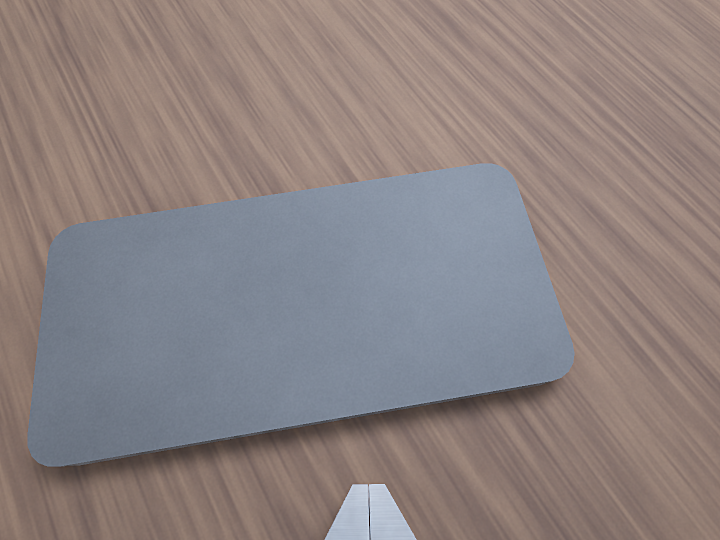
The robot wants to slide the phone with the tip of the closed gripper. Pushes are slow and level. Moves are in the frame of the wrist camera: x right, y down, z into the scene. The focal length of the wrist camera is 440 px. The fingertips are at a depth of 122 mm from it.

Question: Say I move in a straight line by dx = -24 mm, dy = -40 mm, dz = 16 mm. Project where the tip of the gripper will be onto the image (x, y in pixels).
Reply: [290, 343]

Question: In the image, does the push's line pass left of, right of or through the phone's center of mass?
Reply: Left of it

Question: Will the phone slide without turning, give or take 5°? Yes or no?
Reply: No
